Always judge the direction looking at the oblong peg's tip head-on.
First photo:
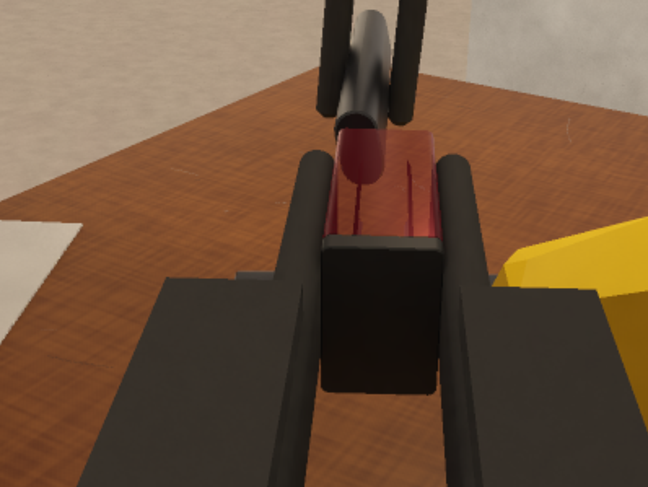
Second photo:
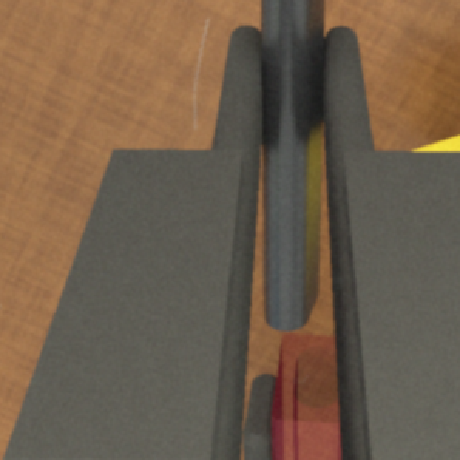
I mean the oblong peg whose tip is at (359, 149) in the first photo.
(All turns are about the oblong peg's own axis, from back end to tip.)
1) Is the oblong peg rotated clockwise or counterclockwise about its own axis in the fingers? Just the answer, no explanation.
Counterclockwise
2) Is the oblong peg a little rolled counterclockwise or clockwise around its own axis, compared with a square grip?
Counterclockwise
